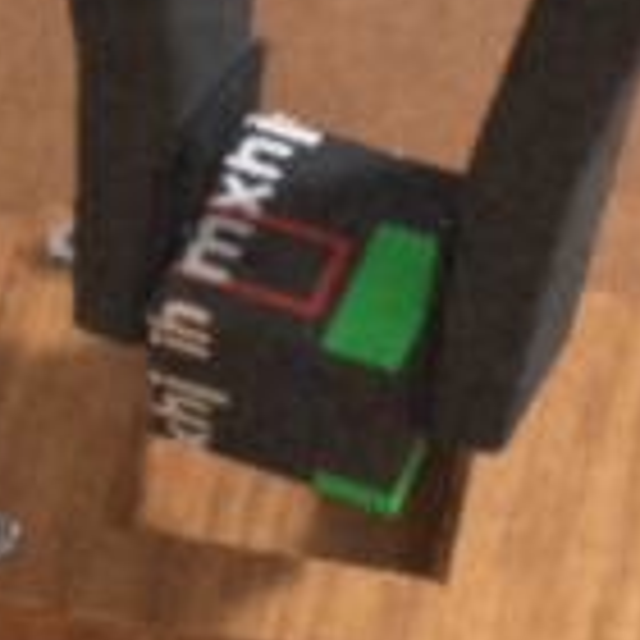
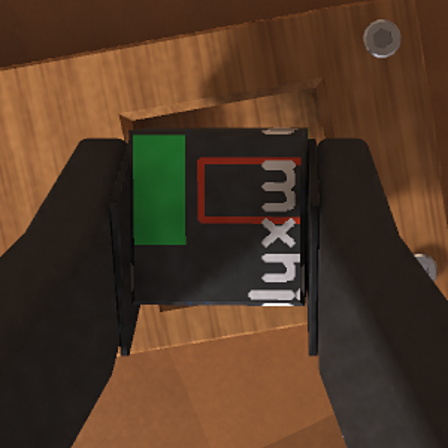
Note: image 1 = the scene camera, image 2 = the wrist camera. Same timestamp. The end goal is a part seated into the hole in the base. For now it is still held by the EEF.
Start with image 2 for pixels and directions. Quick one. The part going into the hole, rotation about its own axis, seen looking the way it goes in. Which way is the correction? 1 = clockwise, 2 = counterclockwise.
2

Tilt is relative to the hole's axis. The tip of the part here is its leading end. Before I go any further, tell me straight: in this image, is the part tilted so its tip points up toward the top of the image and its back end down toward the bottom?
No

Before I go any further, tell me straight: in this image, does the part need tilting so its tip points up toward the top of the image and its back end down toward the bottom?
Yes

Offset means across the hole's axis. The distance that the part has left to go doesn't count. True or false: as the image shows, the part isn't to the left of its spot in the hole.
False
